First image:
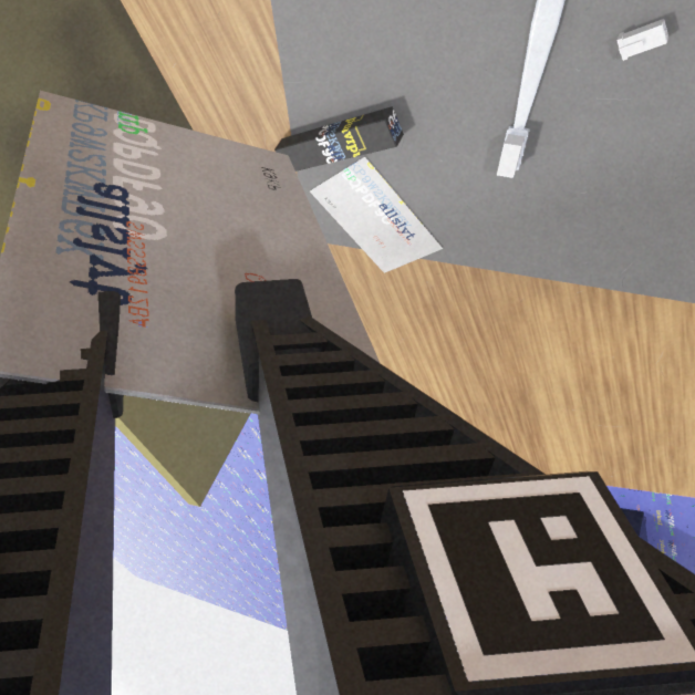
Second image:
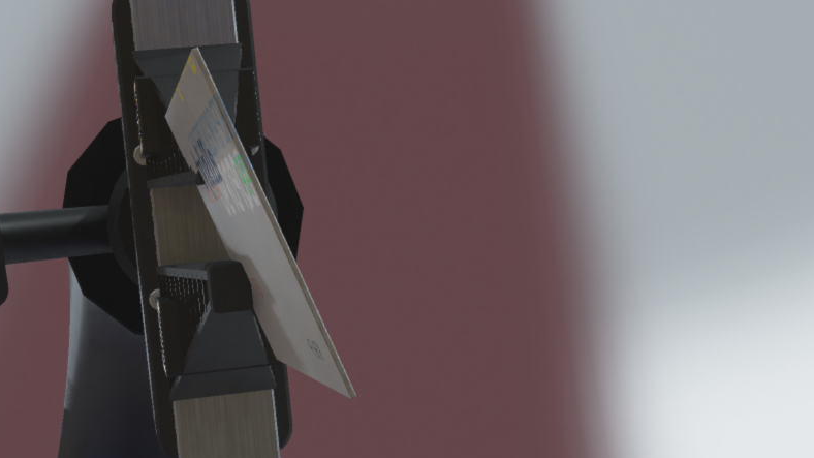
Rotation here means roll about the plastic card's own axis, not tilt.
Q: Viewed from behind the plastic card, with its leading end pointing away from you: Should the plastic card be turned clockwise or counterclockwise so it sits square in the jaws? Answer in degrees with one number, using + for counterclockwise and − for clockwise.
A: 19

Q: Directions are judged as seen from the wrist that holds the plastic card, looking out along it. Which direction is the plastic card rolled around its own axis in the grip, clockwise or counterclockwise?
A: clockwise

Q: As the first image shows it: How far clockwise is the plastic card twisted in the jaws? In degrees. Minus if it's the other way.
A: 19
